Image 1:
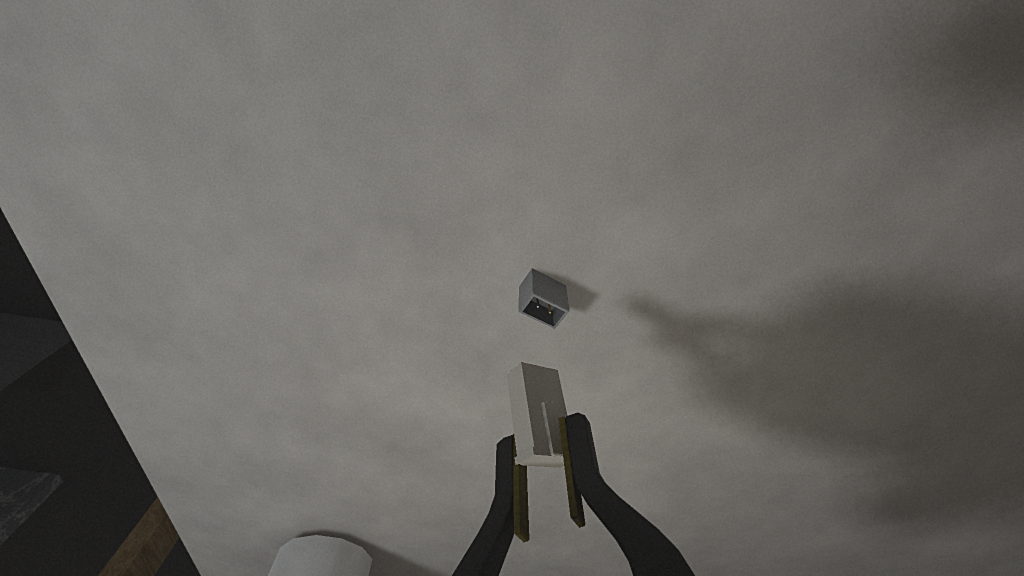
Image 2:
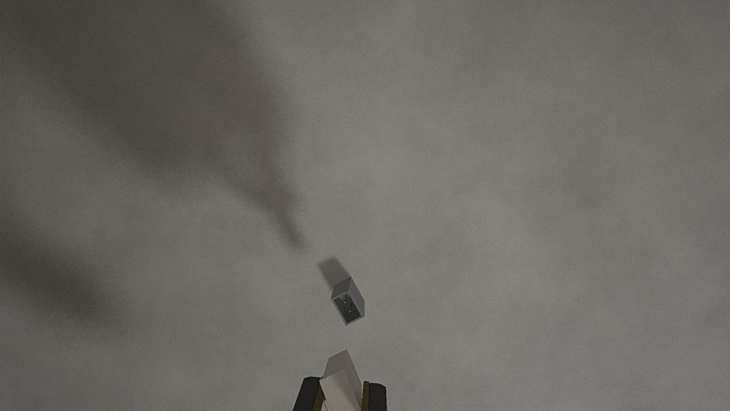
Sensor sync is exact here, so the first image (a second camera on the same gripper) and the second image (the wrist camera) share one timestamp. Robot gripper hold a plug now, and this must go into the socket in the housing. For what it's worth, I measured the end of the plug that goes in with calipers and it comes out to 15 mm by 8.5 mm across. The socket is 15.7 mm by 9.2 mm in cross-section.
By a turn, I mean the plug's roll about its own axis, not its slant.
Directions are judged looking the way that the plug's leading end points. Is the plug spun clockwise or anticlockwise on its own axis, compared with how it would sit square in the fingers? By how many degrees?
Anticlockwise, 30 deg

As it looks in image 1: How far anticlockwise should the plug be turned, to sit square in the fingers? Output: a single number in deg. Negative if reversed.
-30
